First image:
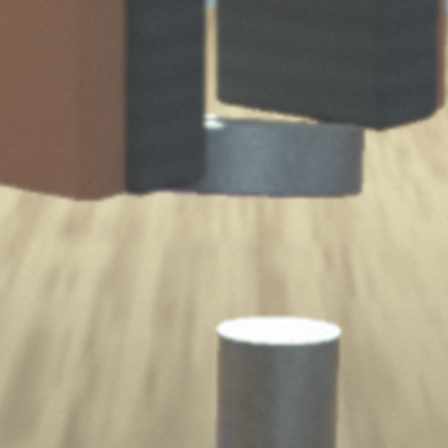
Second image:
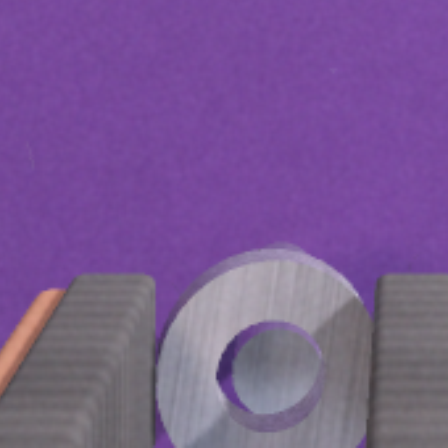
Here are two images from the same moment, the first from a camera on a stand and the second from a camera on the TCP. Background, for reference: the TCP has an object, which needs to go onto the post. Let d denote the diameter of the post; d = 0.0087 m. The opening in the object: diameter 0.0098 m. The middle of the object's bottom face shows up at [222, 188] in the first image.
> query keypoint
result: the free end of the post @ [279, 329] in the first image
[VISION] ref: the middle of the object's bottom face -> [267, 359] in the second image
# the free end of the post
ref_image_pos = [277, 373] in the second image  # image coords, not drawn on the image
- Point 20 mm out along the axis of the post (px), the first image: [285, 51]
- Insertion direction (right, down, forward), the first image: [-0.05, 0.98, 0.18]
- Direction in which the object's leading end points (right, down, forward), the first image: [-0.05, 1.00, 0.08]
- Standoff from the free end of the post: 0.98 cm
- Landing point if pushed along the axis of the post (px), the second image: [269, 324]
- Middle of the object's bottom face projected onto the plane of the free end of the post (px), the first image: [219, 322]
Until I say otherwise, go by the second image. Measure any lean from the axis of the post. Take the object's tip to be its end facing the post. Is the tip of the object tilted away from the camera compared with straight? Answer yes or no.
yes
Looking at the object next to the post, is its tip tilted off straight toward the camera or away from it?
Its tip is tilted off away from the camera.
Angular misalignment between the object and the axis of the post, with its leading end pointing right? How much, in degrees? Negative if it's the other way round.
-5.0
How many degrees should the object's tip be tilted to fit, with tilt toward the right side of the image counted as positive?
5.0°
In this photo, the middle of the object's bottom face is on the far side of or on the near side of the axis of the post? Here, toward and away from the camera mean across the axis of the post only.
Near side
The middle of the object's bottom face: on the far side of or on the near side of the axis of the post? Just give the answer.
Near side
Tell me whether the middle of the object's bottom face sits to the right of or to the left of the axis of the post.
Left
